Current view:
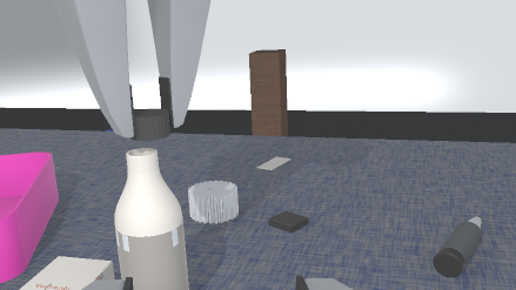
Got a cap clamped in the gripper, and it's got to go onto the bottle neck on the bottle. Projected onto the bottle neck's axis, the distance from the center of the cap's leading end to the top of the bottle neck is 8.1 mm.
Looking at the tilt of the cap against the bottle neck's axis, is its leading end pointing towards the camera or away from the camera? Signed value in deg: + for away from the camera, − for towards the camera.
0

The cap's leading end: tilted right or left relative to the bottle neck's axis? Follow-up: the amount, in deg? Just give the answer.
0°

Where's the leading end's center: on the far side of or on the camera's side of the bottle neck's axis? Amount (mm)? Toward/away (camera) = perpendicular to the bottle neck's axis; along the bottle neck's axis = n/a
Unclear from this view: probably between 1.0 mm to the camera's side and 10.0 mm to the far side. I'd look again from closer, or from another side.

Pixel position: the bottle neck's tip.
(141, 151)

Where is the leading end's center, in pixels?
(150, 135)

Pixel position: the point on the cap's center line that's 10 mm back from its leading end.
(148, 117)

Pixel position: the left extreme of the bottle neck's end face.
(125, 153)

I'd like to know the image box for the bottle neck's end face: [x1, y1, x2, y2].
[126, 147, 157, 156]

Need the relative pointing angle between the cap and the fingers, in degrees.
1°

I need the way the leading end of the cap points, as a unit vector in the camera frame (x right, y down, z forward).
[0.07, 0.96, 0.28]

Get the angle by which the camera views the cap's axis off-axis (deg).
76°

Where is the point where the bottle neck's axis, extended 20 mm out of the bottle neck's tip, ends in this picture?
(137, 116)

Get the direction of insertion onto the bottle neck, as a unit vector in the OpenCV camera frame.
[0.07, 0.96, 0.28]

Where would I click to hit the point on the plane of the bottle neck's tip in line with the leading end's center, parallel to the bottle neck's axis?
(152, 149)

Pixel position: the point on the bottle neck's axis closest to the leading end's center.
(140, 137)
